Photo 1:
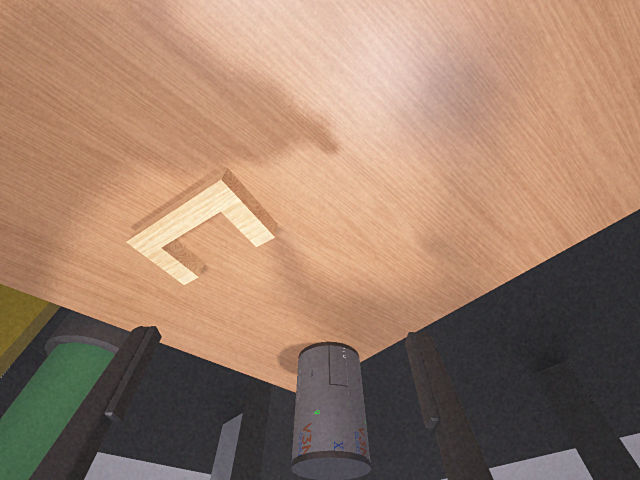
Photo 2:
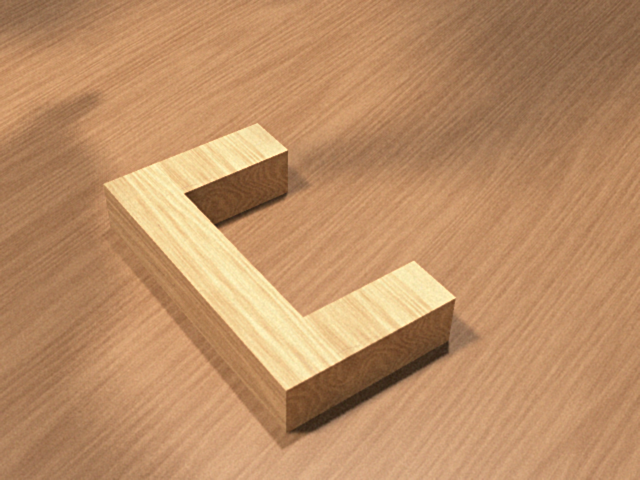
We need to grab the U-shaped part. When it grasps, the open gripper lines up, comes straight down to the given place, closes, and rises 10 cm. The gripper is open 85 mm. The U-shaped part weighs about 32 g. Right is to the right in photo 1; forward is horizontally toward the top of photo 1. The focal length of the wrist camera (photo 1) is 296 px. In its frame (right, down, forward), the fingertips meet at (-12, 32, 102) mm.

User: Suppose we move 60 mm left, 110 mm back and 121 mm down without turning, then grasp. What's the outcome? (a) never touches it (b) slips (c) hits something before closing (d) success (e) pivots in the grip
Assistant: a
